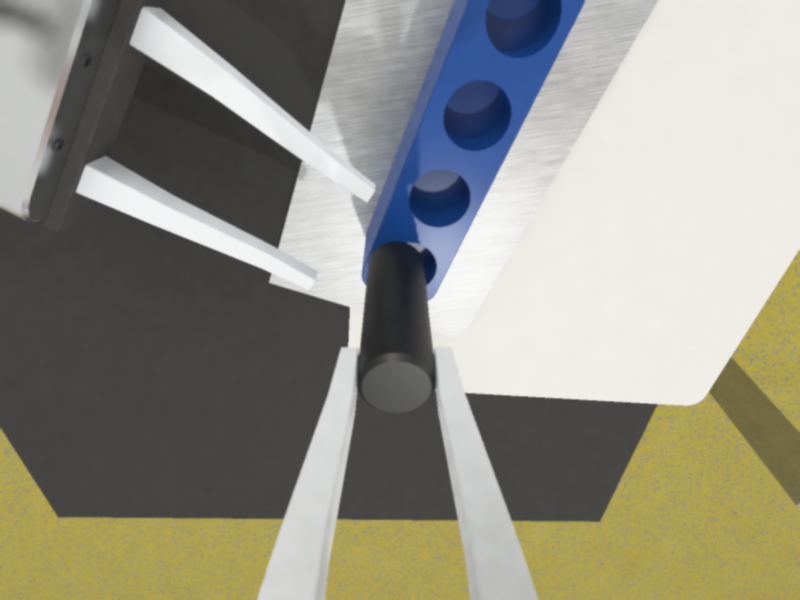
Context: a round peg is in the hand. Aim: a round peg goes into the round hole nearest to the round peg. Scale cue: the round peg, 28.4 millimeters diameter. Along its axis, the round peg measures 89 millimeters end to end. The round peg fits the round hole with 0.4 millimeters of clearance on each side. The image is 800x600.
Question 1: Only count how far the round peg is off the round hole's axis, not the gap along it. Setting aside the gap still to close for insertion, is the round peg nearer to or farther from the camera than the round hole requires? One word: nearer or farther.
nearer
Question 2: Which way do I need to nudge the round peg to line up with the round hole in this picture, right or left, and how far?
Right, 6.5 mm
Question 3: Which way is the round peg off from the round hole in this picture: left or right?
left
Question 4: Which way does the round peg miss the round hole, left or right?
left
